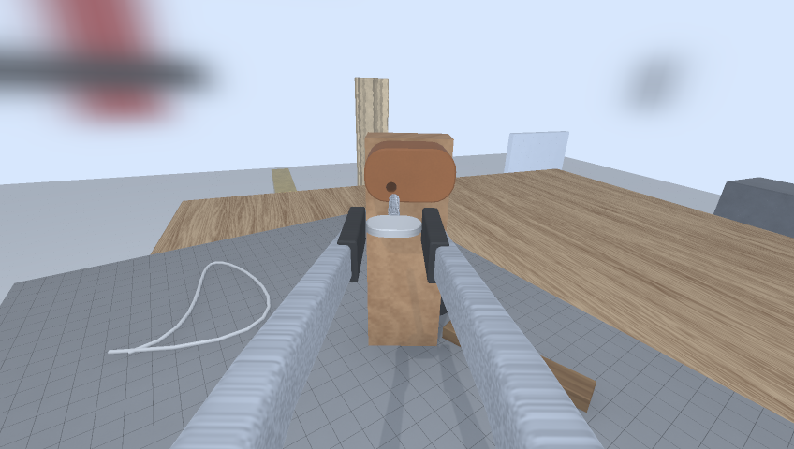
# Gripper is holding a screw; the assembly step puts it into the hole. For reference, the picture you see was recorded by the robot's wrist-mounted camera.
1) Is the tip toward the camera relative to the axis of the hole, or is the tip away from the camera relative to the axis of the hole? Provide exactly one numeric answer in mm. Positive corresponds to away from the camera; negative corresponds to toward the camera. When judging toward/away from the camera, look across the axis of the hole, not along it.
2.9
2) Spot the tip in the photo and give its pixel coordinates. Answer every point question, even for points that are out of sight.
[394, 198]
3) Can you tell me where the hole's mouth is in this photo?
[391, 187]
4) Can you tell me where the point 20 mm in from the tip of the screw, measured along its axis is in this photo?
[393, 213]
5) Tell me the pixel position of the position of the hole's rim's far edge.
[391, 192]
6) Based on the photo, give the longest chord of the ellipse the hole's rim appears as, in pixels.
11
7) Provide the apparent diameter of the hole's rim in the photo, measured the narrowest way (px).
10
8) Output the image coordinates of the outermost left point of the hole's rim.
[385, 187]
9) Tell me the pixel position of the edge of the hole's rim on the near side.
[391, 182]
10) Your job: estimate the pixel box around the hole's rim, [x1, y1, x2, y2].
[385, 182, 396, 192]
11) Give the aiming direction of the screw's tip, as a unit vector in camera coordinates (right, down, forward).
[0.00, -0.39, 0.92]
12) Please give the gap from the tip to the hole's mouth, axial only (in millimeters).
9.1
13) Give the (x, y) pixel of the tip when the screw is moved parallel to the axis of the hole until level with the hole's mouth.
[394, 192]
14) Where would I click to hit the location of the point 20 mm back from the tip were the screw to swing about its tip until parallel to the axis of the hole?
[393, 213]
